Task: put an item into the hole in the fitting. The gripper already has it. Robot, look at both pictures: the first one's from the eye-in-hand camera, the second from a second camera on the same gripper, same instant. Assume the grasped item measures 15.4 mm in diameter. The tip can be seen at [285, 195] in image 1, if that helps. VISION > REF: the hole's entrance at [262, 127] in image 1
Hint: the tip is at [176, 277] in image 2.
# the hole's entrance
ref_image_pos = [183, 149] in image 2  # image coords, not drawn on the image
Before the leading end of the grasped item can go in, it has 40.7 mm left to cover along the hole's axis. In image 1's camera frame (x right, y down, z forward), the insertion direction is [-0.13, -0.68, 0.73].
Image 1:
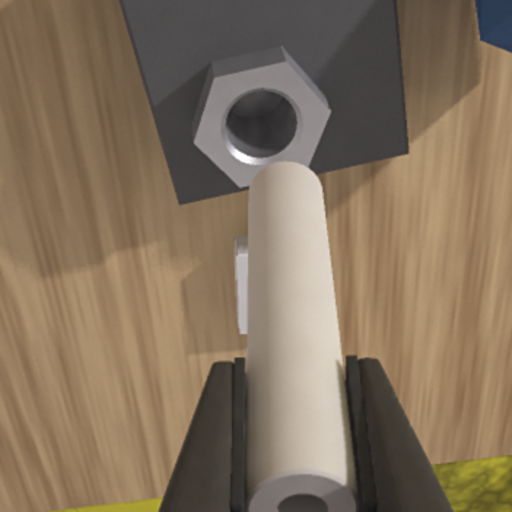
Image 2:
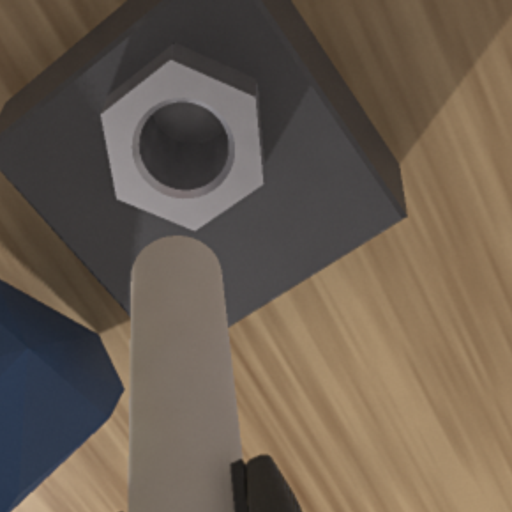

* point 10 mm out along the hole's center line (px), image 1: [266, 147]
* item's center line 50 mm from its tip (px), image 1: [293, 345]
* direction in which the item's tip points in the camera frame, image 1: [-0.02, -0.66, 0.75]
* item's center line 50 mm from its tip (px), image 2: [185, 459]
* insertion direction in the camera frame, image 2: [0.09, -0.67, 0.74]
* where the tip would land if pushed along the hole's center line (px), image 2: [194, 173]
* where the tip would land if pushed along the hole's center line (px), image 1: [263, 107]

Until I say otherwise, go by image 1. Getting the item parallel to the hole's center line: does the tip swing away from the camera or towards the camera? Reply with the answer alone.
towards

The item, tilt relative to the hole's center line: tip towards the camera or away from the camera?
away

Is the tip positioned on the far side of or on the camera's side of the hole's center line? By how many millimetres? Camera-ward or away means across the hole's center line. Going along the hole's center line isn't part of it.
camera's side, 5.0 mm

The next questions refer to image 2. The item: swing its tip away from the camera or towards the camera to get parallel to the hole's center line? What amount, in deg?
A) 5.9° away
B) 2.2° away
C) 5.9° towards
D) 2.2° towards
D
